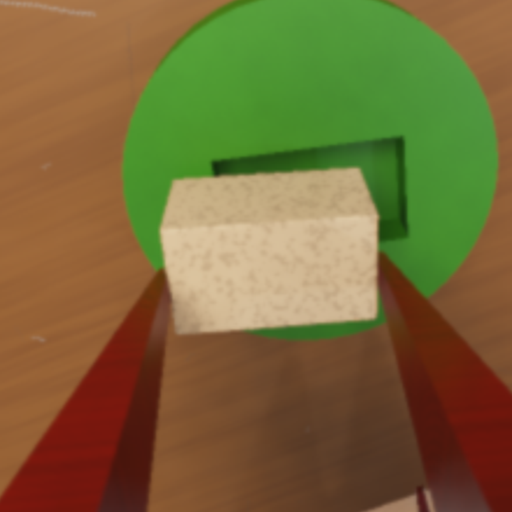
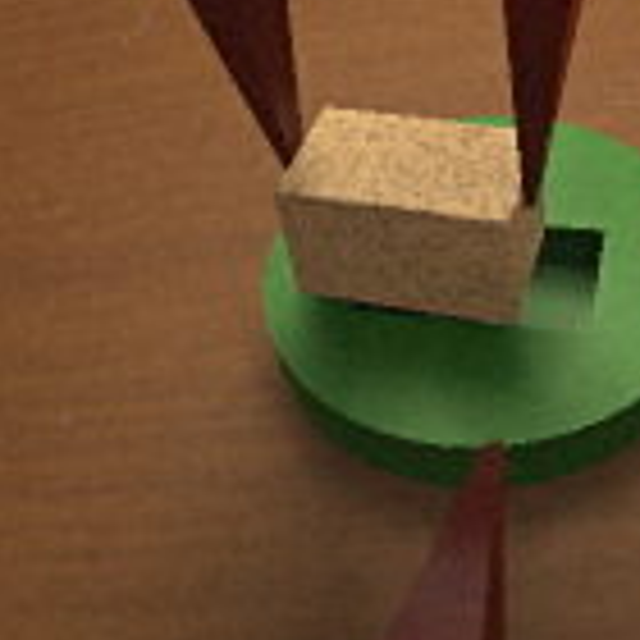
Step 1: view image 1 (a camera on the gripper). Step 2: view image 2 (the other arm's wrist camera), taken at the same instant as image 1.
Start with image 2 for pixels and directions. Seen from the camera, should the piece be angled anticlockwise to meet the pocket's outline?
Yes
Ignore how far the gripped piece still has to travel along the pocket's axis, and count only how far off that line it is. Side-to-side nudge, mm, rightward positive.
11.7 mm
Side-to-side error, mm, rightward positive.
-11.7 mm
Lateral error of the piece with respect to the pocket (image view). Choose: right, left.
Left
